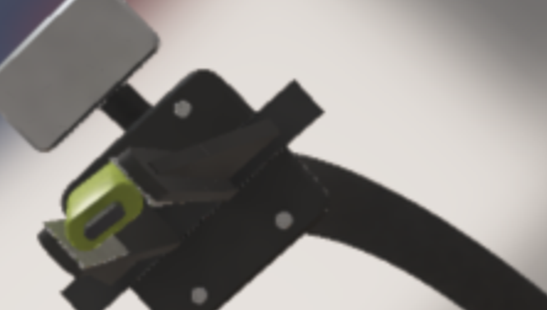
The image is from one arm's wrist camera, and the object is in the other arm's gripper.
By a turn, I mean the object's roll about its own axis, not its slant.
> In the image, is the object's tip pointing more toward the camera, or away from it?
toward
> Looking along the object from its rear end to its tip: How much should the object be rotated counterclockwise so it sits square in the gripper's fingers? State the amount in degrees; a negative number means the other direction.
-6
